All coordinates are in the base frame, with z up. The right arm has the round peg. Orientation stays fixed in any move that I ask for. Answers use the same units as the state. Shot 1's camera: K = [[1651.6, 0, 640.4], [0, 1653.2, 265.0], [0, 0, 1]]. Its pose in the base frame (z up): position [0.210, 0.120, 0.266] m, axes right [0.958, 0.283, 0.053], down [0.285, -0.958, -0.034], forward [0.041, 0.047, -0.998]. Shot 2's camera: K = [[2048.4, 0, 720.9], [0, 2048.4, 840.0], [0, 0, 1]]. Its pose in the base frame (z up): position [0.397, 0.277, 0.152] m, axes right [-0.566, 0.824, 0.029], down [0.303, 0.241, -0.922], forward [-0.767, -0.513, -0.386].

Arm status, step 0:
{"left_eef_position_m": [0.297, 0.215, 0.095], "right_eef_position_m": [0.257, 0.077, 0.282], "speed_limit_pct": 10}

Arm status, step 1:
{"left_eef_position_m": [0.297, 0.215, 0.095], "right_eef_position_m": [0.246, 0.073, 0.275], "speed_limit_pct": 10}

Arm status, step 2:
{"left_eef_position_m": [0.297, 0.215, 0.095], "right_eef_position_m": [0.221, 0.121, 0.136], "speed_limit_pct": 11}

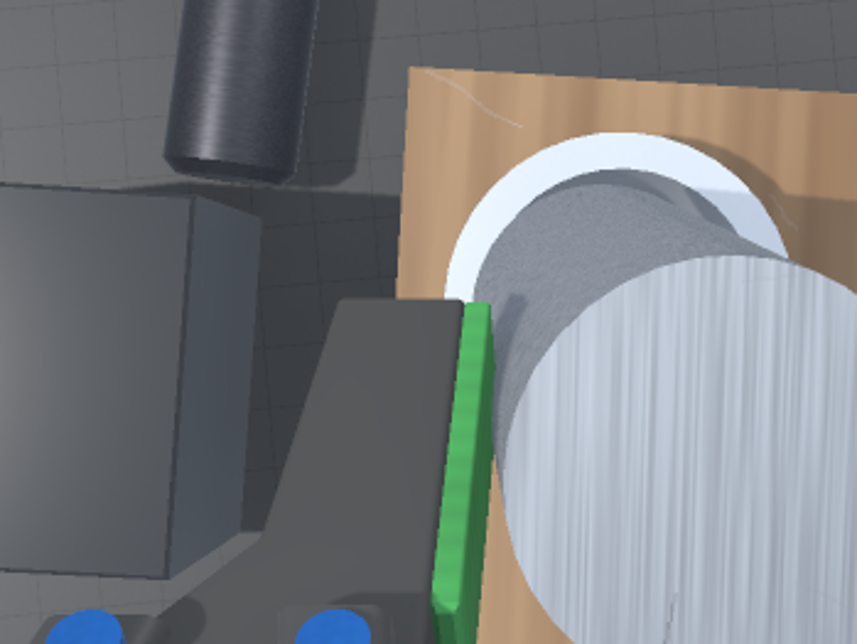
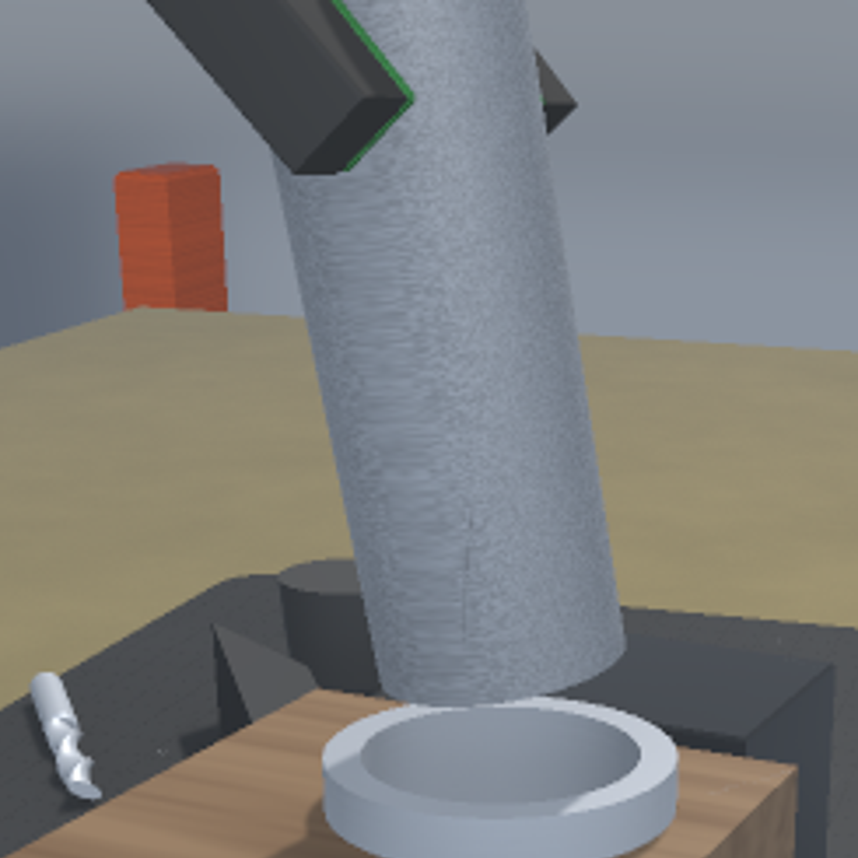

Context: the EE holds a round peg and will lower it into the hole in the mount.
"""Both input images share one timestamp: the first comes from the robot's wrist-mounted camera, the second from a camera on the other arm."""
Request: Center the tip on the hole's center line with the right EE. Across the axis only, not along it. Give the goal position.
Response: [0.223, 0.123, 0.136]
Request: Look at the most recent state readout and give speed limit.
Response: 11%
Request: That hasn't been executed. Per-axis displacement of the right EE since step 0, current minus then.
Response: [-0.036, 0.044, -0.146]
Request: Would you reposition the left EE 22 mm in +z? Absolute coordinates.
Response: [0.297, 0.215, 0.117]
